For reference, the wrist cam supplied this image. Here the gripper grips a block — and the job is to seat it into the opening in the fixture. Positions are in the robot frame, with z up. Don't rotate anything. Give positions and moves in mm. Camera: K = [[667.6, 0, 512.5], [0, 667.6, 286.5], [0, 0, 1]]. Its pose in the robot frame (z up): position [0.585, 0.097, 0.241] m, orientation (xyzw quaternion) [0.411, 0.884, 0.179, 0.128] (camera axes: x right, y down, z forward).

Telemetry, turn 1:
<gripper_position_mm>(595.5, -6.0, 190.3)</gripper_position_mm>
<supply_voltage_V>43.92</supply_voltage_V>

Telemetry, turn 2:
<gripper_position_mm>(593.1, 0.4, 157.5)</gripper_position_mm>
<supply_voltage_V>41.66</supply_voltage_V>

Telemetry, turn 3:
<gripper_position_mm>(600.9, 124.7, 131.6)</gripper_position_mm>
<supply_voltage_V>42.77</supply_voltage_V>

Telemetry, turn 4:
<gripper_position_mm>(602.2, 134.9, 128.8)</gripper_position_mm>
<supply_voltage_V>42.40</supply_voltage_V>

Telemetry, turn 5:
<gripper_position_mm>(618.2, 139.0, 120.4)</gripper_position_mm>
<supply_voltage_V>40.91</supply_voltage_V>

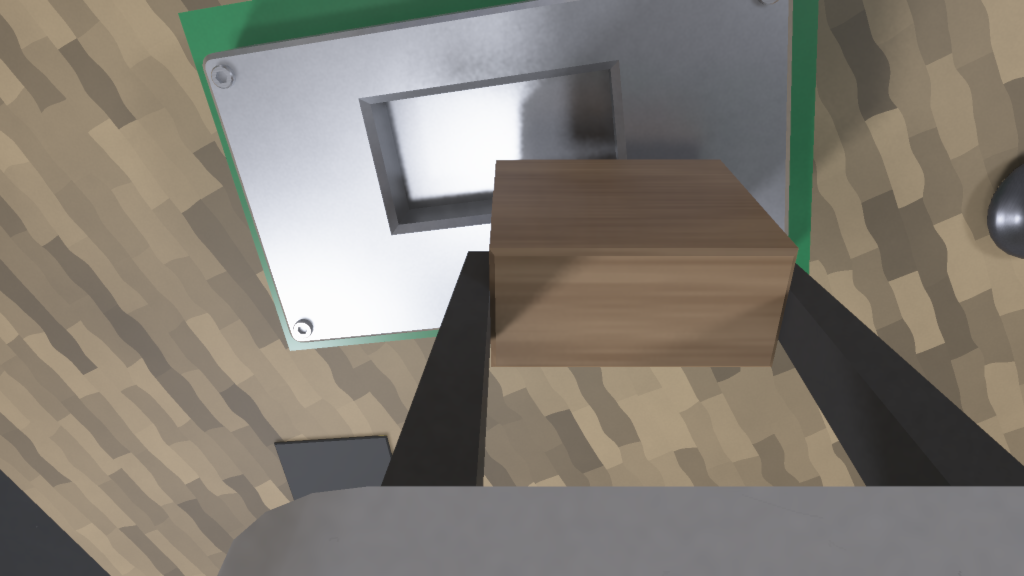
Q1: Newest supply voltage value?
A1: 40.91 V
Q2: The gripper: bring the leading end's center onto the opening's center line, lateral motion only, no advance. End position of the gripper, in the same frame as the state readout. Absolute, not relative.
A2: (627.2, 112.6, 120.4)
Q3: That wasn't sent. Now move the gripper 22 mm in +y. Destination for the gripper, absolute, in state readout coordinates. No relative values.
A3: (618.2, 161.0, 120.4)
